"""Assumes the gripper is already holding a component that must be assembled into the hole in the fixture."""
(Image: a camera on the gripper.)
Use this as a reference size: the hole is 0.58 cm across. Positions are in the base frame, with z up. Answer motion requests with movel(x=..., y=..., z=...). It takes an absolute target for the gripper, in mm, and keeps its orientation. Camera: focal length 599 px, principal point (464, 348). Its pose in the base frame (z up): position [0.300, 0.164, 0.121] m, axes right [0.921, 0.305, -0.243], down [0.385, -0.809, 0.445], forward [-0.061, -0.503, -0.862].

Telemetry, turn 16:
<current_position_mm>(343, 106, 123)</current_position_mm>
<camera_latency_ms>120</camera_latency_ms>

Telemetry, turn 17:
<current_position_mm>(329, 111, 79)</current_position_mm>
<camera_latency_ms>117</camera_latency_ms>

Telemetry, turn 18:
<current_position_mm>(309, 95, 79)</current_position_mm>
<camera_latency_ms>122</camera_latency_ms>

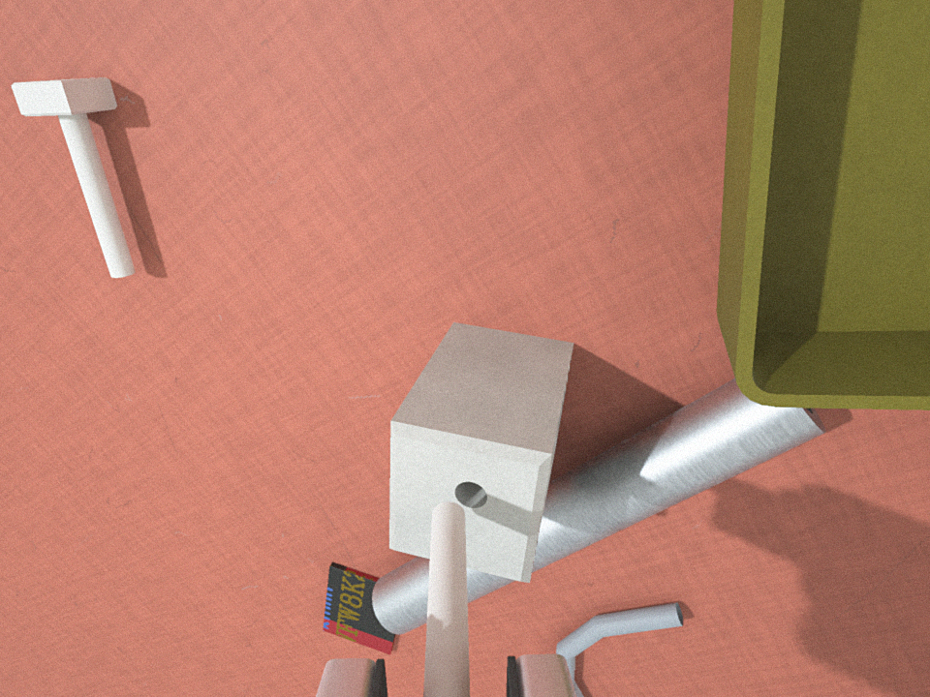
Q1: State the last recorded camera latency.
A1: 122 ms

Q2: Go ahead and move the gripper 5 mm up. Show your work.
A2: Now at (309, 95, 79)
Move by (0, 0, 5)
x: 309 + 0 = 309
y: 95 + 0 = 95
z: 79 + 5 = 84
So: movel(x=309, y=95, z=84)

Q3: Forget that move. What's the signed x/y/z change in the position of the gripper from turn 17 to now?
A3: (-20, -16, 0)
